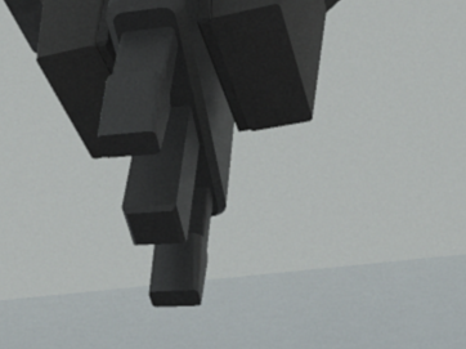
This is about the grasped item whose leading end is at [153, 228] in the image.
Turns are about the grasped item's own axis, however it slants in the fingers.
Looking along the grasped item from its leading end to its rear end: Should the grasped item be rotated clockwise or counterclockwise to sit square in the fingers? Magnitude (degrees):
Counterclockwise, 7°

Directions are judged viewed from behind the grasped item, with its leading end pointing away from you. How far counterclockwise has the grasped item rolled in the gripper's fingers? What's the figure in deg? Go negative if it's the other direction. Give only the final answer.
+7

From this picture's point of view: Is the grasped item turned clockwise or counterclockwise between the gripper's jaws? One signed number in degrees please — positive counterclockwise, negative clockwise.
-7
